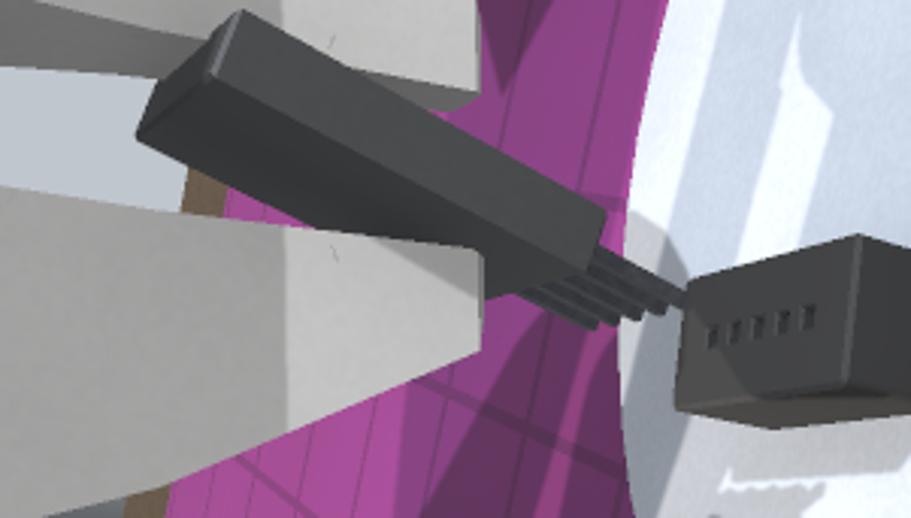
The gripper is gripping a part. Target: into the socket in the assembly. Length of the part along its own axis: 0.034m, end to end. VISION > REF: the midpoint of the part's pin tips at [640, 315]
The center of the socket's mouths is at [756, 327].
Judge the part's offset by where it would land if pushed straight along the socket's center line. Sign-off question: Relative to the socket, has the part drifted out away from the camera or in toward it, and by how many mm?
In toward the camera, 1 mm
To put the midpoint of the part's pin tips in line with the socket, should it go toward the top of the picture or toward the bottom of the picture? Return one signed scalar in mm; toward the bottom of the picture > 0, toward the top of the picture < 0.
-1
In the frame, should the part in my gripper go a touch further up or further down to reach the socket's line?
up
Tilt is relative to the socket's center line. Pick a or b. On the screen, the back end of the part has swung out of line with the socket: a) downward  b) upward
b
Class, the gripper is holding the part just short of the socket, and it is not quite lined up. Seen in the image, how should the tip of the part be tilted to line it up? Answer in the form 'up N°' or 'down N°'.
up 13°
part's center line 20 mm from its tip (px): [391, 186]
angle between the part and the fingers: 21°
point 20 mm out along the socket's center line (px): [517, 269]
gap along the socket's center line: 11 mm
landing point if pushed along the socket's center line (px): [761, 343]
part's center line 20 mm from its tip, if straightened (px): [373, 251]
